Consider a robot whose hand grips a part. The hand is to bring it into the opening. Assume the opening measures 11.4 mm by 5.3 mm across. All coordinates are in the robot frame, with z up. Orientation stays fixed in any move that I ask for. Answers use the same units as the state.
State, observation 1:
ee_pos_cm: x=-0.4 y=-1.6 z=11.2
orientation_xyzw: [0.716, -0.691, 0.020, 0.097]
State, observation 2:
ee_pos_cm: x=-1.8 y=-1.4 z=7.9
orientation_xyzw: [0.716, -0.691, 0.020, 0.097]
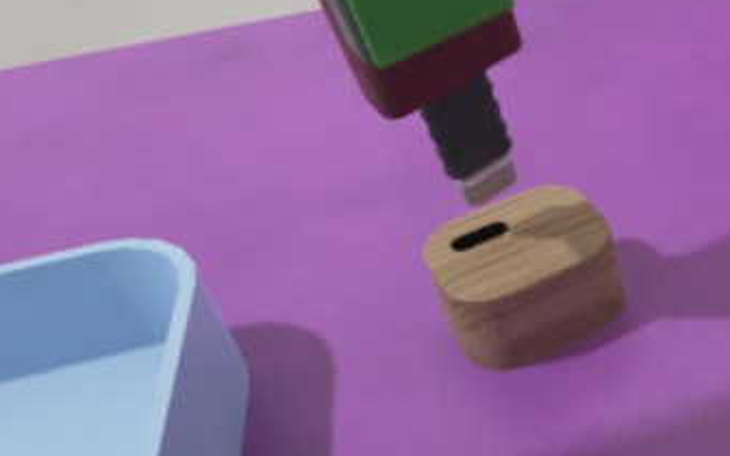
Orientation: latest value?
[0.716, -0.691, 0.020, 0.097]

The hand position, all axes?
x=-1.8 y=-1.4 z=7.9

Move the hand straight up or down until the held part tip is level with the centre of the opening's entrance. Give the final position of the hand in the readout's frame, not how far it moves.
x=-1.8 y=-1.4 z=7.0

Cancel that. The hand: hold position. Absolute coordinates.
x=-1.8 y=-1.4 z=7.9
